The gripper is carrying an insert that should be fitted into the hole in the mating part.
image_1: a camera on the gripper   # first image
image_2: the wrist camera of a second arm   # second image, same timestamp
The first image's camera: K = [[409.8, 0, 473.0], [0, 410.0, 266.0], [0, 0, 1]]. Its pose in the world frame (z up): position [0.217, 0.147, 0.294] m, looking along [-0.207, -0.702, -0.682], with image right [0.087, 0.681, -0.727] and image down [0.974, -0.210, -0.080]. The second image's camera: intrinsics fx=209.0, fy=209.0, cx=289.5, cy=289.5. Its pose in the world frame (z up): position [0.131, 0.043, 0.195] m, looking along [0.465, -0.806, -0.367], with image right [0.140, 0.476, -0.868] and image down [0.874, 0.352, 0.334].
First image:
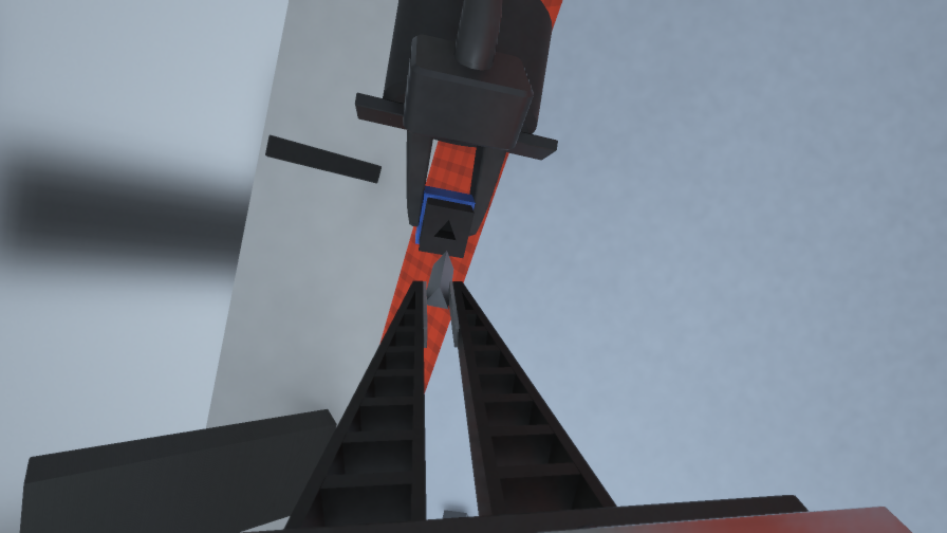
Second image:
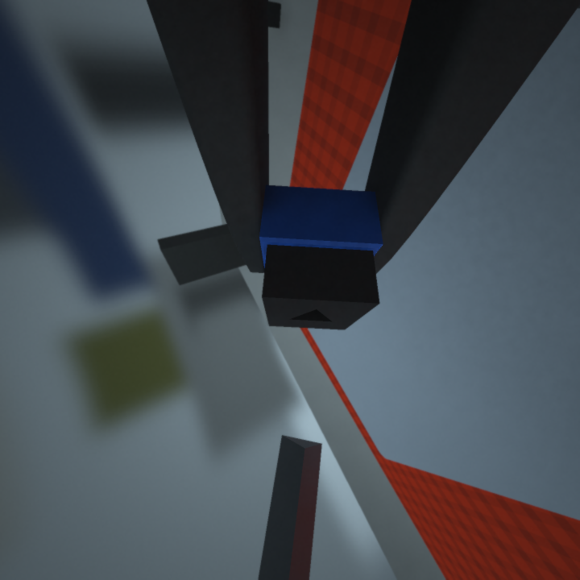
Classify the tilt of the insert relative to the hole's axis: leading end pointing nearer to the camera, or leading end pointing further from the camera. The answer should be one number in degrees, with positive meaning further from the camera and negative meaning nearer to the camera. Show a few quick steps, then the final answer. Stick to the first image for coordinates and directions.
Leading end at (444, 261)
30 mm back along its center line: (438, 292)
If it were straight, that would be at (449, 298)
The difference has a component of 6.4 px nearer to the camera
At about 2.49 px/mm, that's 6.4 / 2.49 = 2.6 mm
Its tail end leans asin(2.6 / 30) = 5° that way, so its leading end points further from the camera
Answer: 5
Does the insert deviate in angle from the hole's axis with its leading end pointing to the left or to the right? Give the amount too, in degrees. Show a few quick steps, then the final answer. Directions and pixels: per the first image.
Leading end at (444, 261)
30 mm back along its center line: (438, 292)
If it were straight, that would be at (449, 298)
The difference has a component of 9.9 px to the left
At about 2.88 px/mm, that's 9.9 / 2.88 = 3.4 mm
Its tail end leans asin(3.4 / 30) = 7° that way, so its leading end points to the right
Answer: 7° right
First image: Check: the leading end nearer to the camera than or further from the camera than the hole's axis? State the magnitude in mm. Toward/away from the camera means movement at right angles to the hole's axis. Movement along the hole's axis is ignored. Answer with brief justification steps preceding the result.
The first image: leading end at (444, 261), hole at (446, 232)
The second image: leading end at (302, 441), hole at (312, 317)
Let g be the gap along the axis, d the offset away from the first image's camera, and s the offset to the right in the first image
s ≈ -2.5 mm
In the first image it looks 11.8 mm out along the axis: 0.36 g + 0.93 d + 0.02 s = 11.8
In the second image it looks 25.2 mm out along the axis: 0.96 g + 0.26 d - 0.05 s = 25.2
Solving: g = 25.3 mm, d = 2.9 mm
Answer: 2.9 mm further
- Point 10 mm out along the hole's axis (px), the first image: (447, 240)
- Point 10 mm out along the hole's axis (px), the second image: (312, 362)
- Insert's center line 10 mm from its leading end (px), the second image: (294, 507)
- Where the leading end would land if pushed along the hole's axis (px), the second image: (304, 320)
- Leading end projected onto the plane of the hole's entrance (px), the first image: (441, 238)
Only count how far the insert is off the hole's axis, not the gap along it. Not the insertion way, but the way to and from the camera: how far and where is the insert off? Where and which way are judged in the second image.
3.4 mm too far from the camera
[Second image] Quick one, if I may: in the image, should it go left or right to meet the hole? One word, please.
right
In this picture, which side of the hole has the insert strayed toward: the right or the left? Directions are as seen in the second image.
It has strayed toward the left.
